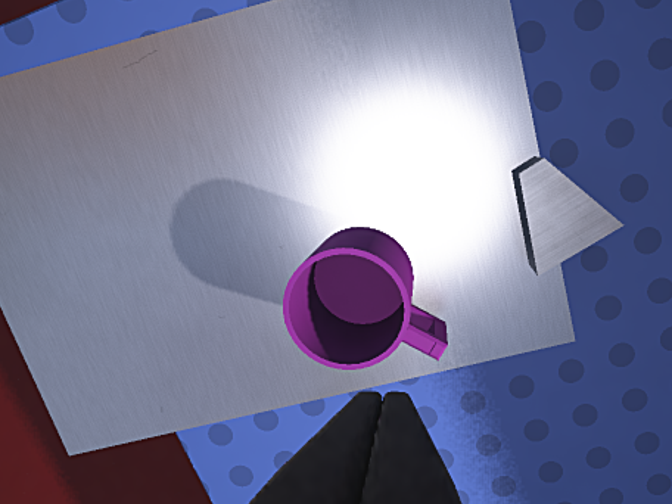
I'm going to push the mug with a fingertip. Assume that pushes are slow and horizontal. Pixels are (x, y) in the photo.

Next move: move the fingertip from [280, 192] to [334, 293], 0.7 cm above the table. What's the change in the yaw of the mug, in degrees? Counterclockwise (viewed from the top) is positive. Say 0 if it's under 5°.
41
